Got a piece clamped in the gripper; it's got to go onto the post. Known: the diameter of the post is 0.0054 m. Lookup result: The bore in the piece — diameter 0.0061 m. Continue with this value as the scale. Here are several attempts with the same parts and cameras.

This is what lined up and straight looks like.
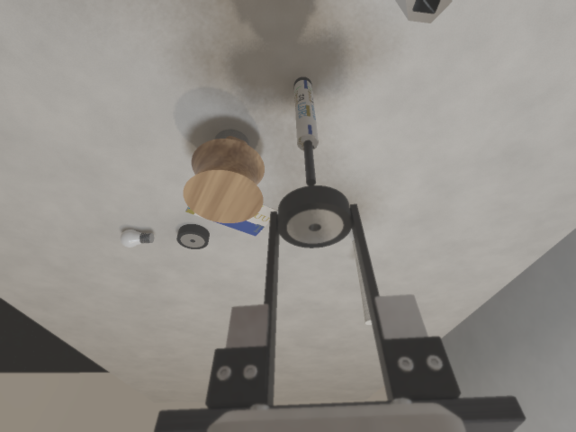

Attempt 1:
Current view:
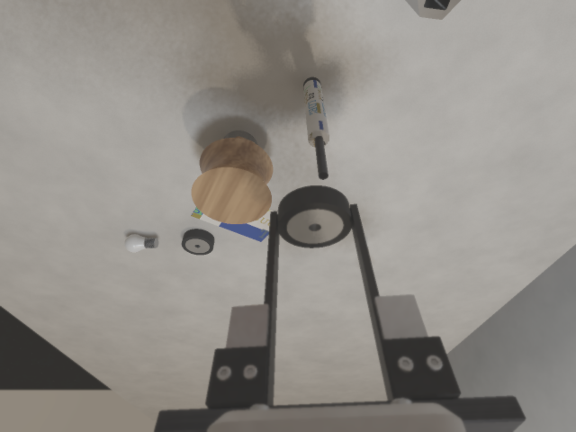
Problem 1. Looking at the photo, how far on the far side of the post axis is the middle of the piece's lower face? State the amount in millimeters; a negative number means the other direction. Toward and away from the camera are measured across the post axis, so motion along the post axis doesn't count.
4.1
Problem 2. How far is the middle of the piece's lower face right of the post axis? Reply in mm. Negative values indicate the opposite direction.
-6.9
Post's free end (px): (323, 176)
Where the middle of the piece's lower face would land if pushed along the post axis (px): (311, 183)

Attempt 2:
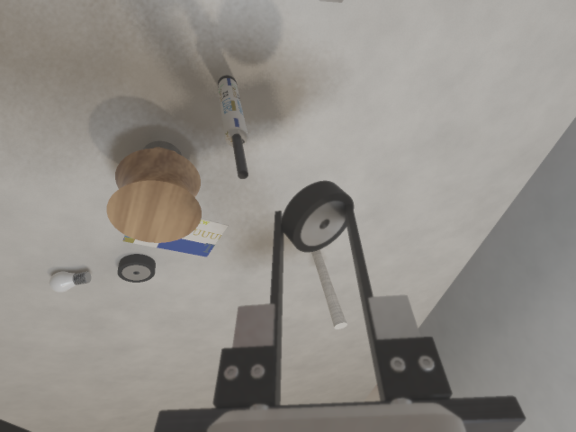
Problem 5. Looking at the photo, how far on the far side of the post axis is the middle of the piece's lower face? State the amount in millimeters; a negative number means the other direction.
19.4
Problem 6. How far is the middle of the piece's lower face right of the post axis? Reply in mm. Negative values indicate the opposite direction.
27.8
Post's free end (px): (243, 175)
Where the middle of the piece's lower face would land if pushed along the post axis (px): (303, 188)

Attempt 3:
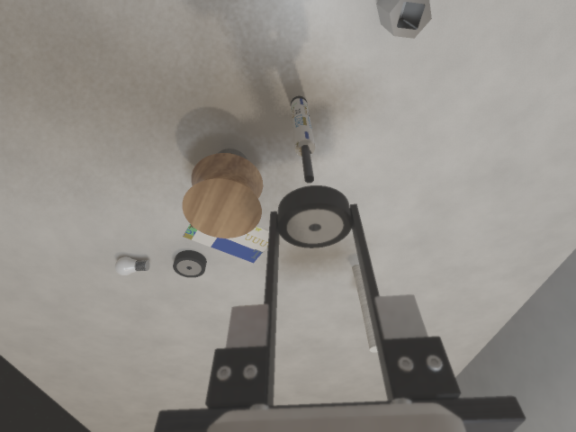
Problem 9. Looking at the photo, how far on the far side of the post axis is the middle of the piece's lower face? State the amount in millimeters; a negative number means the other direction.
2.3
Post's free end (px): (309, 179)
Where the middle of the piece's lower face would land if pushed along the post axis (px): (309, 182)

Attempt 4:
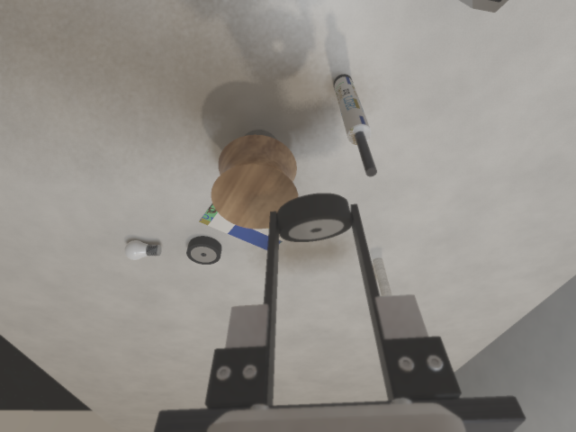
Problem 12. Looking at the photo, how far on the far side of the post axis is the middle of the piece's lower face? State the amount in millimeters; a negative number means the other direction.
9.1
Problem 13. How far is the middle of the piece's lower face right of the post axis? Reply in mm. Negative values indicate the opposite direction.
-31.3
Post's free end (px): (371, 172)
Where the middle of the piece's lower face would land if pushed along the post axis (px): (311, 199)

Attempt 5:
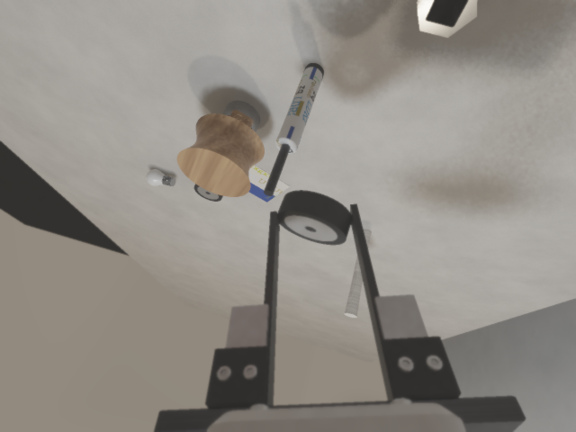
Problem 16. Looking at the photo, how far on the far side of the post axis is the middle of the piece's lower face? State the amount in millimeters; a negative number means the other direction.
-8.5
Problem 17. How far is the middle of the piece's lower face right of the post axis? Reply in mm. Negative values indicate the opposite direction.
26.5
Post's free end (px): (268, 193)
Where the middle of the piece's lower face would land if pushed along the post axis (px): (319, 201)

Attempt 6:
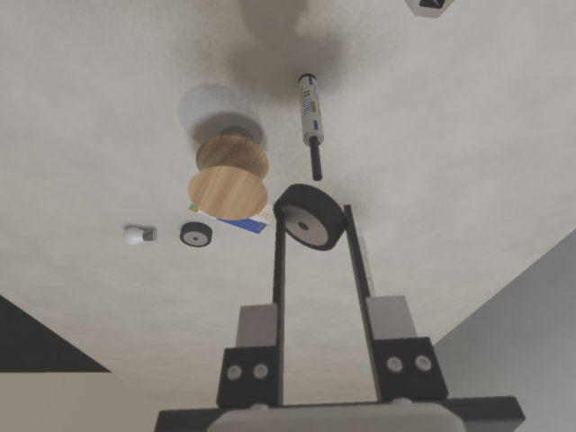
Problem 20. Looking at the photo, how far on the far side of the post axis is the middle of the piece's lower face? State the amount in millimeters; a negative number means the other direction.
1.3
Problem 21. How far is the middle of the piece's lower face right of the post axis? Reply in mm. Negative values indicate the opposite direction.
-2.7
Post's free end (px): (317, 177)
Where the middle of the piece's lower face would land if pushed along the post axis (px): (312, 180)

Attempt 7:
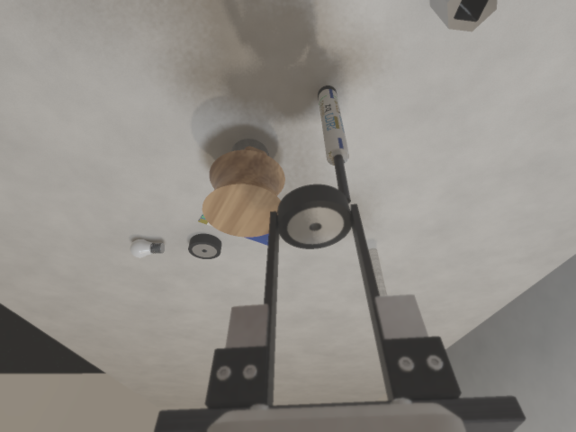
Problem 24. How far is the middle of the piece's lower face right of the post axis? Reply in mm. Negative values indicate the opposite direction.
-16.8
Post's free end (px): (345, 201)
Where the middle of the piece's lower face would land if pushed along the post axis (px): (312, 203)
